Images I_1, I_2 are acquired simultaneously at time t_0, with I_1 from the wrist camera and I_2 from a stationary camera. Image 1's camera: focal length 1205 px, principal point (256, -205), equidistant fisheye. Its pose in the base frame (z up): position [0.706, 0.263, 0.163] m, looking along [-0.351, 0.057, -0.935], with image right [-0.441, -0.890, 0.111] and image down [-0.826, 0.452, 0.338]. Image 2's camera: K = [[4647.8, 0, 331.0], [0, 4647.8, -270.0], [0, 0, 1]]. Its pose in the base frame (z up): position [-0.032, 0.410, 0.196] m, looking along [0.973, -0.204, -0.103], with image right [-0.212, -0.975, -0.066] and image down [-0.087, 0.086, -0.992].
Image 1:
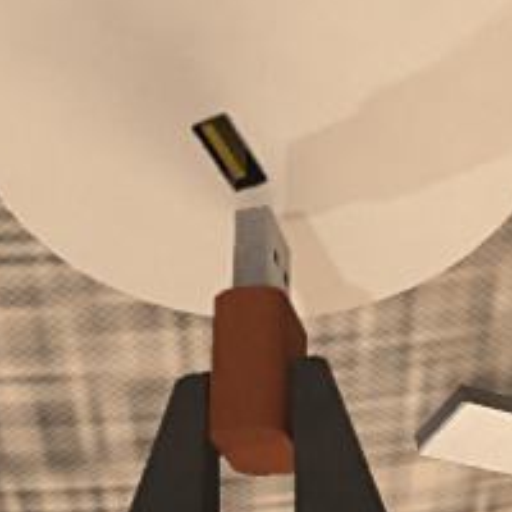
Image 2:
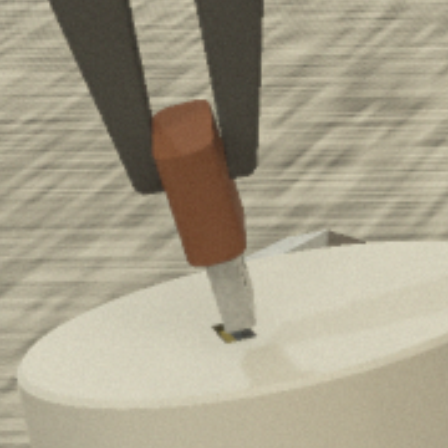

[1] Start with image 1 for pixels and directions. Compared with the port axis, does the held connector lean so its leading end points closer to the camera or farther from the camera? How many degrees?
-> closer, 15 degrees
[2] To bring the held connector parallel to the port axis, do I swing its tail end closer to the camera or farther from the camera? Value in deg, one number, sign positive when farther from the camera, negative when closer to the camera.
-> -15
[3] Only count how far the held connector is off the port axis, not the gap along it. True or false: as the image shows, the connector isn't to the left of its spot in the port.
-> True
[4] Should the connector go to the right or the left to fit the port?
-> It should go to the left.
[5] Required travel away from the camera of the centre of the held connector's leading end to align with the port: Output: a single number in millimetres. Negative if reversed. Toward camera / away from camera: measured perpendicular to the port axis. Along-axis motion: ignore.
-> -8
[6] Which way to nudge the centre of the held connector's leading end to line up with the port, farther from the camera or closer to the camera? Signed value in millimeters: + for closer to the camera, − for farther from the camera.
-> 8
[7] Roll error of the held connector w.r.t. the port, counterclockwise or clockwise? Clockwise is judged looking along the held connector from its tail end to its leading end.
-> clockwise
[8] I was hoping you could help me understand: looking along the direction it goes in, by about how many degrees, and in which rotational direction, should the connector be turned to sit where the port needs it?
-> 13° counterclockwise
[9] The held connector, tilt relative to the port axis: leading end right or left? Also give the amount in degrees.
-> right, 1 degree
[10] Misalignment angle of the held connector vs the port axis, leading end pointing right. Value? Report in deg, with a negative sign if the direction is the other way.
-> 1
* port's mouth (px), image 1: (230, 153)
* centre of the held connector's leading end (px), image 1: (263, 231)
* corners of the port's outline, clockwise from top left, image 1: (190, 126), (224, 112), (268, 180), (235, 192)
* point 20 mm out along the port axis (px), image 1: (227, 266)
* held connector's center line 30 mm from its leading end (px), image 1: (259, 452)
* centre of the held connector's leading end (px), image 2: (239, 310)
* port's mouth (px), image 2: (233, 331)
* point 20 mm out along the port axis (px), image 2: (207, 198)
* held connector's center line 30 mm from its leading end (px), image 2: (182, 129)
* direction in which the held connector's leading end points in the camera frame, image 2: [0.26, 0.89, 0.37]
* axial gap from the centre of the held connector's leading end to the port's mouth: 5 mm
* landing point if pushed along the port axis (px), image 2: (246, 345)
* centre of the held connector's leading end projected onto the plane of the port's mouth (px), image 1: (263, 203)
